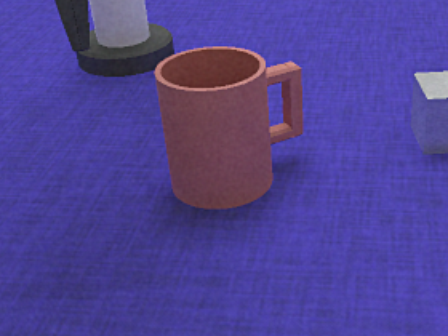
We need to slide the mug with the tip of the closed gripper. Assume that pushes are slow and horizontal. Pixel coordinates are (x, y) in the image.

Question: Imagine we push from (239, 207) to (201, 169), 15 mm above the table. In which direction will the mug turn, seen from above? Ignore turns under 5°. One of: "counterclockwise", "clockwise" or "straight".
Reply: clockwise
